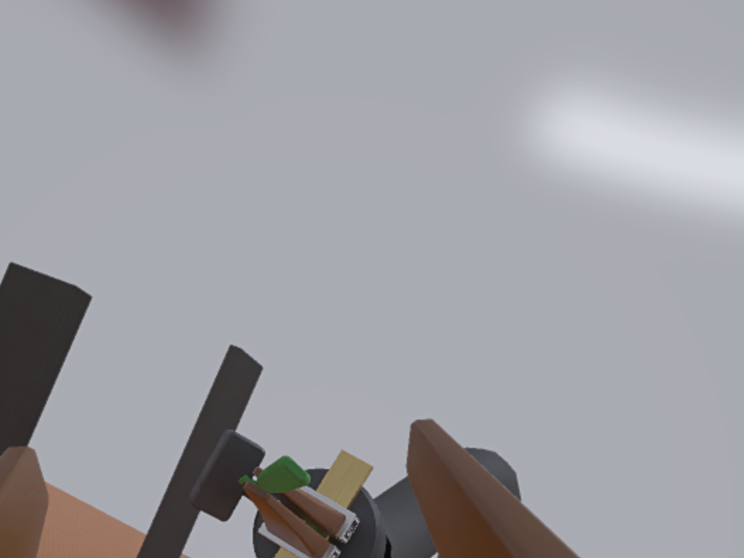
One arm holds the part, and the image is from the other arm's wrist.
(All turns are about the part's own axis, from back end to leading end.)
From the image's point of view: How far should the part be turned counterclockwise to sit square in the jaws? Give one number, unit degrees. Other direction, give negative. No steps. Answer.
10
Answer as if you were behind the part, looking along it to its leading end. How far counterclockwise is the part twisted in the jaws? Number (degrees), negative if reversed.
10
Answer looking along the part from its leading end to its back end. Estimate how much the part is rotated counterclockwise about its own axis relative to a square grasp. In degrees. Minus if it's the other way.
-10
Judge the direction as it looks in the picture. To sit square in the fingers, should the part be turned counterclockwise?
yes
